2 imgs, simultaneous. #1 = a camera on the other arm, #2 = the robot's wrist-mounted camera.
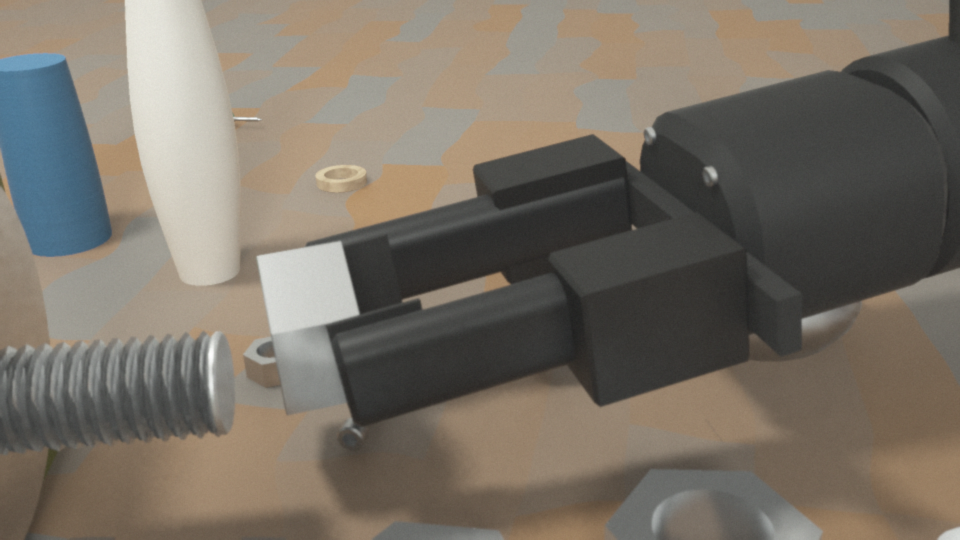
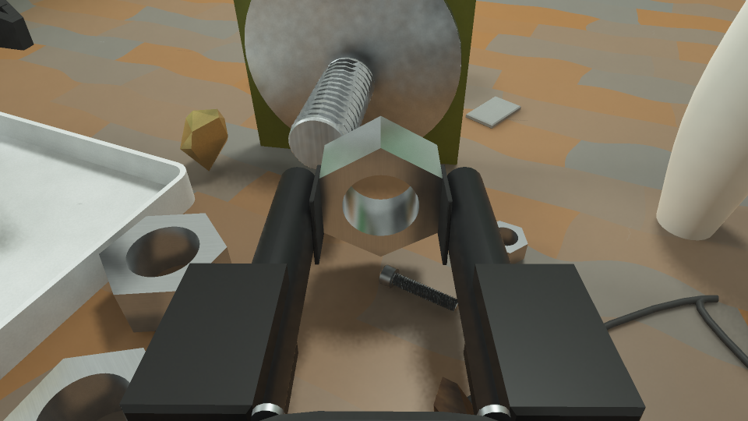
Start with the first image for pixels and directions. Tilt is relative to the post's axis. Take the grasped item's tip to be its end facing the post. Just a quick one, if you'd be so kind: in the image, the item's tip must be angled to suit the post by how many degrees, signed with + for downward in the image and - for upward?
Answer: -7°
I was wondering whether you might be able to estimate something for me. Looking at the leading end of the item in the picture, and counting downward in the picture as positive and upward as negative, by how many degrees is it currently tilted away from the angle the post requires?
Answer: +7°
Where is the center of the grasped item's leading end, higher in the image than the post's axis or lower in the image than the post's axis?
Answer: Higher
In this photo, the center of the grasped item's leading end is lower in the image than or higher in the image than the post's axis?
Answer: Higher
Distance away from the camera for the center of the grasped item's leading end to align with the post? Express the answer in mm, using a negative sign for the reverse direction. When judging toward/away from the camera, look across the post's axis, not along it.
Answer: -23.1
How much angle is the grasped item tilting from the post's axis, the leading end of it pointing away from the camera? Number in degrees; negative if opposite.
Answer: -8
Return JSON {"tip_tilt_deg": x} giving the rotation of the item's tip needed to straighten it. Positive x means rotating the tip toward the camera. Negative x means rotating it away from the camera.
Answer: {"tip_tilt_deg": -8}
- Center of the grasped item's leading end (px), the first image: (271, 336)
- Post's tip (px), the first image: (225, 382)
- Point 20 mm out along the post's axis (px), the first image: (316, 375)
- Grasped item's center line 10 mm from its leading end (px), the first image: (311, 329)
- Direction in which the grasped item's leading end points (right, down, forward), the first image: [-0.96, 0.18, -0.21]
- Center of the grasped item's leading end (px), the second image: (380, 171)
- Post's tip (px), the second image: (317, 146)
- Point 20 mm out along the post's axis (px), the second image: (302, 178)
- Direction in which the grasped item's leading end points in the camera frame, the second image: [0.01, -0.62, 0.78]
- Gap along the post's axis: 7.4 mm
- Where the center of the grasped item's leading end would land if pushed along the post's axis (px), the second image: (384, 159)
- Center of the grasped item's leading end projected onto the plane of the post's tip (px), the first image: (240, 339)
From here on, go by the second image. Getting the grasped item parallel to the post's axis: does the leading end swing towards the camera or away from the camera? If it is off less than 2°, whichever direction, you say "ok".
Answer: Towards
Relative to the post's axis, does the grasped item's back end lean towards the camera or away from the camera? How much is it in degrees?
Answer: Towards, 6°
